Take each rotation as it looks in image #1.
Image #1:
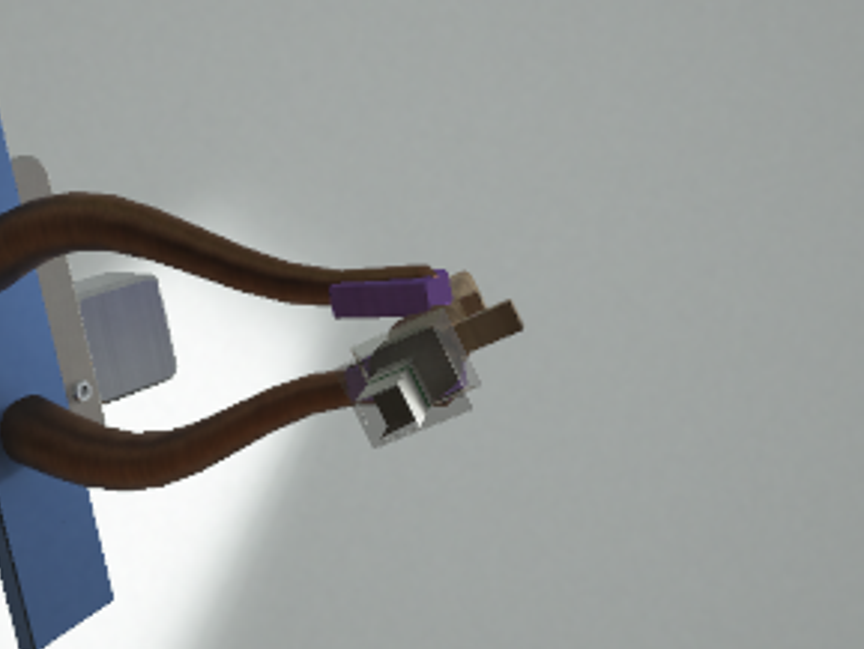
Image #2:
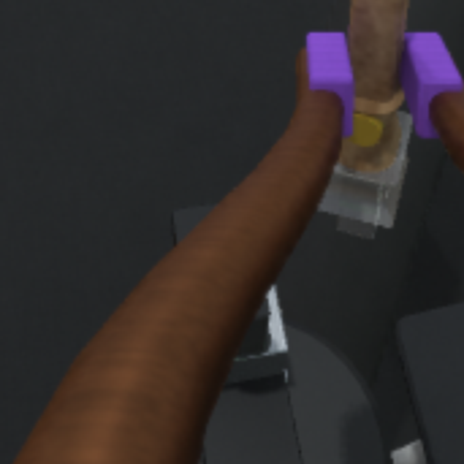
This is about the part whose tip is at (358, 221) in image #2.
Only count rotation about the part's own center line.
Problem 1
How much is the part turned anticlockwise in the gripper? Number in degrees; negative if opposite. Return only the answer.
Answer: 16

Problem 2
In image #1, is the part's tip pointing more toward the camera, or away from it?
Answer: Toward
